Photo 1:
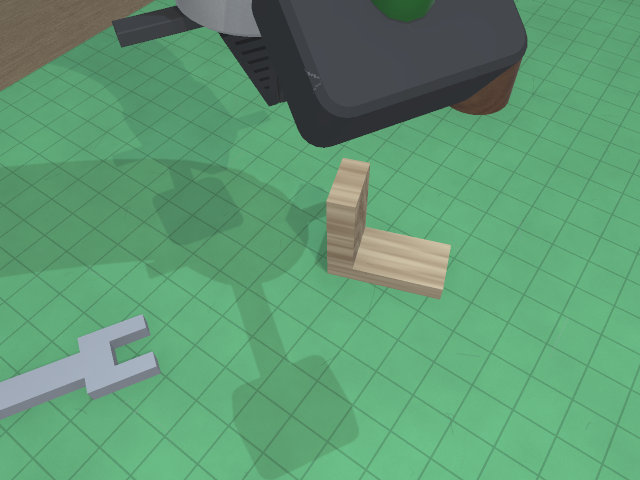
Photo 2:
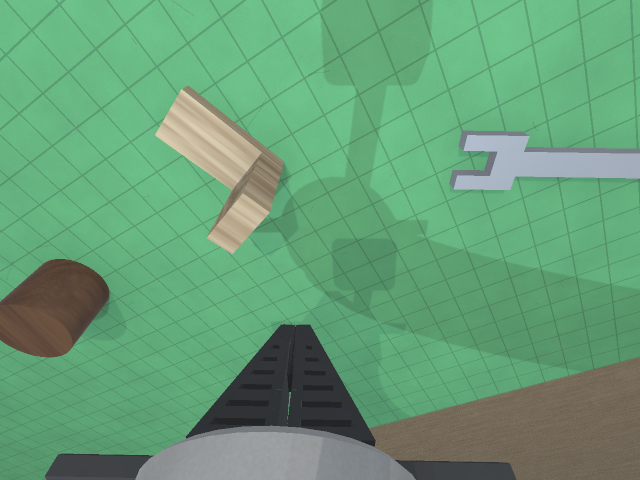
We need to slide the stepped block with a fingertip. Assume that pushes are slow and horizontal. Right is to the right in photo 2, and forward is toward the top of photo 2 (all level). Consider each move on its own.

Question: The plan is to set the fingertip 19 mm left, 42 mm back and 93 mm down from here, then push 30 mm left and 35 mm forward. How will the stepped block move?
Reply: It slides, and turns clockwise by about 20° (seen from above).

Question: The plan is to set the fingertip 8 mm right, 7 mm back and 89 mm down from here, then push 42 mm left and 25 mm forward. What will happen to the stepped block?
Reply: It slides, and turns counterclockwise by about 25° (seen from above).

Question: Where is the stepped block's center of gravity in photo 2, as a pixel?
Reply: [235, 175]

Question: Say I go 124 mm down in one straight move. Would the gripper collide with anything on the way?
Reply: Yes.

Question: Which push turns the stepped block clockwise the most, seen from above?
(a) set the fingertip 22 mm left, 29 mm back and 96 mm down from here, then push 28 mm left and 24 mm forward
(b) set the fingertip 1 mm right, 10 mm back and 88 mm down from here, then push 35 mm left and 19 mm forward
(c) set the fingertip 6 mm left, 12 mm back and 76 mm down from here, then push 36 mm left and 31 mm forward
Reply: (a)
